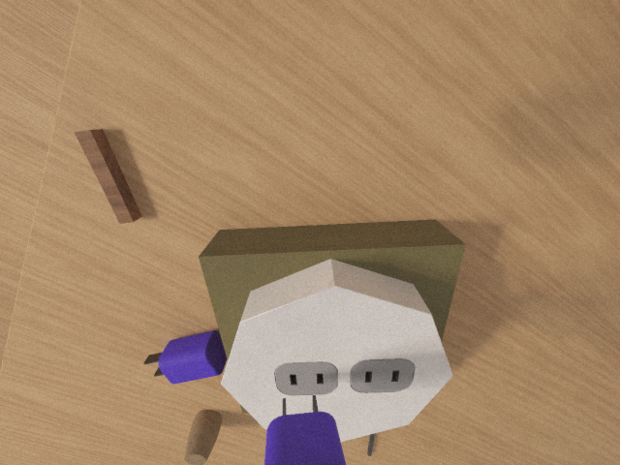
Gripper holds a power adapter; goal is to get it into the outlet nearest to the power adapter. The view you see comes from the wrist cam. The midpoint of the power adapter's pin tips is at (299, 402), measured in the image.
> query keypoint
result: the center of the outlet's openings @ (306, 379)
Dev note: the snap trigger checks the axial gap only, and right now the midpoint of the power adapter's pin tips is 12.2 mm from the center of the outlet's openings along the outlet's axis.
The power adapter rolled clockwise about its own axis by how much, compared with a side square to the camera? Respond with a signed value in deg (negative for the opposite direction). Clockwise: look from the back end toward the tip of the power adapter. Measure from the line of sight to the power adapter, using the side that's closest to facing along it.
3
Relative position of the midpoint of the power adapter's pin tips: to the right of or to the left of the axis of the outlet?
left
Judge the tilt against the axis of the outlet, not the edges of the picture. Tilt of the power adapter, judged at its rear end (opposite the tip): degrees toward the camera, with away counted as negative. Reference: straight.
19°
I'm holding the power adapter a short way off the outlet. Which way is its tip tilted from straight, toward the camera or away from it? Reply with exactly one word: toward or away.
away
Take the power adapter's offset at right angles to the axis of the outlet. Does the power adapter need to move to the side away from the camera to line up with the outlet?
Yes
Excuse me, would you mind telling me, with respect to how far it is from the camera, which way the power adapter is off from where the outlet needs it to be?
Too near the camera
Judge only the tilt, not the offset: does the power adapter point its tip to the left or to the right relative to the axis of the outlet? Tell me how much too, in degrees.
6° left
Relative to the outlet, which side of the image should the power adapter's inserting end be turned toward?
Right
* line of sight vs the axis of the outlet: 56°
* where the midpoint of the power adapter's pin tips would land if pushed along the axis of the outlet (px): (300, 375)
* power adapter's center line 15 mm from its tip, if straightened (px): (297, 444)
